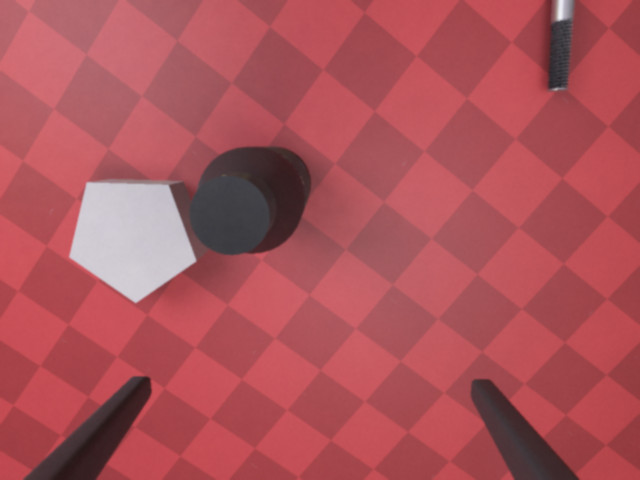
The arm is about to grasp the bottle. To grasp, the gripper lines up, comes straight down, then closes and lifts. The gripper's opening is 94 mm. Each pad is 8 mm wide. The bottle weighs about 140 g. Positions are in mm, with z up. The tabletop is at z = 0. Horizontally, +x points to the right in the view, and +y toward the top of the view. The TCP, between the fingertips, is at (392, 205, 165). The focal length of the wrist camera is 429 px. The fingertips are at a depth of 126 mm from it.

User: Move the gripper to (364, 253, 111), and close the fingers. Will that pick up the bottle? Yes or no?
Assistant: Yes

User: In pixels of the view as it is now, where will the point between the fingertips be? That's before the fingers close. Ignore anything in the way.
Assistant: (244, 199)

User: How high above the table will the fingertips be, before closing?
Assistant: 111 mm
